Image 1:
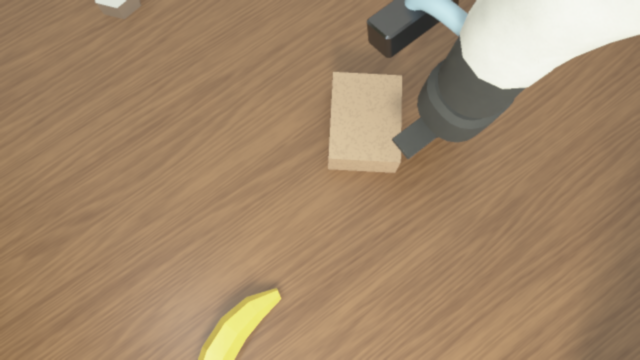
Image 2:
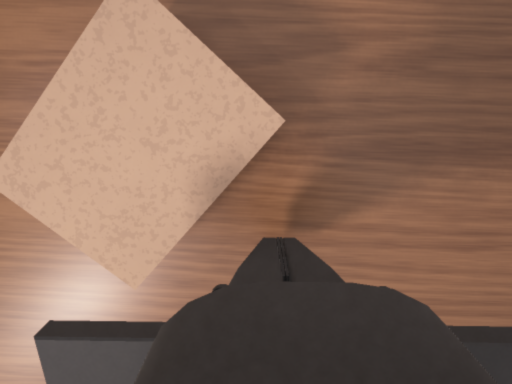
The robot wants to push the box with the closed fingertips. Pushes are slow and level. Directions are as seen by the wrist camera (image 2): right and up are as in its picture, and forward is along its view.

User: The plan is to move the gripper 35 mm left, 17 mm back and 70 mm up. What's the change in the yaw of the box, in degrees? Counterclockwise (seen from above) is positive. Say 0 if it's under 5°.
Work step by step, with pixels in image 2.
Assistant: The push goes from (278, 250) to (190, 78).
In image 2, it goes mostly up.
The center of mass is at (150, 147).
The push's line passes right of the center of mass.
Pushing up, right of the center of mass, turns it counterclockwise.
Answer: 47

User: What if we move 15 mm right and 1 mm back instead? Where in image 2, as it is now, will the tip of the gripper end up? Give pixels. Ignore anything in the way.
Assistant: (312, 250)

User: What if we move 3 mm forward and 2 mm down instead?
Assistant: (278, 253)

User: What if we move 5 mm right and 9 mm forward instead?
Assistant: (287, 246)
